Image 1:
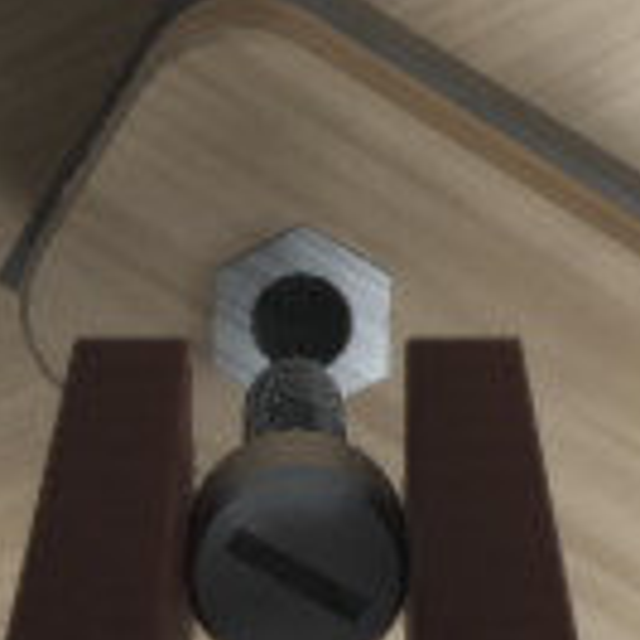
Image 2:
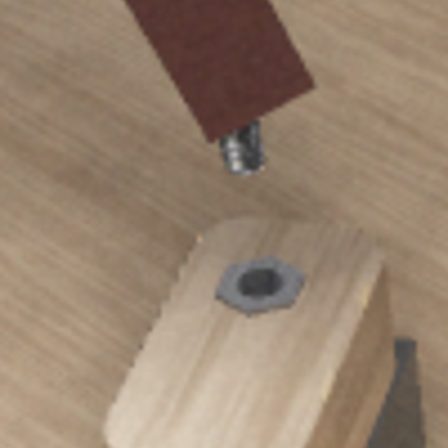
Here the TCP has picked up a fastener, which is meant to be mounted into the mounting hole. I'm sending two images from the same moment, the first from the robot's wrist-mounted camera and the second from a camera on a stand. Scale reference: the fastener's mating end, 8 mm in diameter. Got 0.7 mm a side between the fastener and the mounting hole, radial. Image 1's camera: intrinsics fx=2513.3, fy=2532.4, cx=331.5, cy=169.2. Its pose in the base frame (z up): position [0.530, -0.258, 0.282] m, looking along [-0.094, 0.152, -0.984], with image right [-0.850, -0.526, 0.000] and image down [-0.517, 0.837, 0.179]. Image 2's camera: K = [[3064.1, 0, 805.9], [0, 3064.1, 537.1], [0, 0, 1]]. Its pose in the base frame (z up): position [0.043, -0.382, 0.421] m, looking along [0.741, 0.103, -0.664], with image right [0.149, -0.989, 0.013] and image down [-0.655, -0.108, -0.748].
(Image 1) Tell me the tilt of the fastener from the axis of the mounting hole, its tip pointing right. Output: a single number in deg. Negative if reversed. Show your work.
Tip at (293, 403)
30 mm back along its center line: (296, 545)
If it were straight, that would be at (287, 522)
The difference has a component of 9.2 px right
At about 14.62 px/mm, that's 9.2 / 14.62 = 0.6 mm
Its tail end leans asin(0.6 / 30) = 1° that way, so its tip points left
So: -1

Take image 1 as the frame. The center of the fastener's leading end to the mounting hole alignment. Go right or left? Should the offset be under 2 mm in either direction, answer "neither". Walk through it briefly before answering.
Tip at (293, 403), mounting hole at (301, 323)
Gap along the axis ≈ 27.7 mm
Pushed straight in, it lands at (298, 320)
Its miss has a component of 3.2 px left
Scale that way ≈ 11.0 px/mm
Offset = 3.2 / 11.0 = 0.3 mm
So: neither

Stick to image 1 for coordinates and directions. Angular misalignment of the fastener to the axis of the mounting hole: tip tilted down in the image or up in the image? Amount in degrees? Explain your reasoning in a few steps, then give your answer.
Tip at (293, 403)
30 mm back along its center line: (296, 545)
If it were straight, that would be at (287, 522)
The difference has a component of 22.7 px down in the image
At about 14.11 px/mm, that's 22.7 / 14.11 = 1.6 mm
Its tail end leans asin(1.6 / 30) = 3° that way, so its tip points up in the image
So: Up, 3°
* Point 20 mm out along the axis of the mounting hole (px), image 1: (298, 381)
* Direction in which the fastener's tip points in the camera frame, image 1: [-0.02, -0.23, 0.97]
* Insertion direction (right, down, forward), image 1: [0.00, -0.18, 0.98]
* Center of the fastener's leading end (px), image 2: (245, 164)
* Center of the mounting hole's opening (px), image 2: (260, 283)
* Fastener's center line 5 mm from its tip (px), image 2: (241, 142)
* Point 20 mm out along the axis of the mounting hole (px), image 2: (249, 198)
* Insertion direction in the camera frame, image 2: [-0.01, 0.75, 0.66]
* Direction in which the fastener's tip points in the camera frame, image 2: [0.03, 0.72, 0.69]
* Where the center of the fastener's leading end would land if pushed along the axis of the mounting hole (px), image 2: (260, 281)
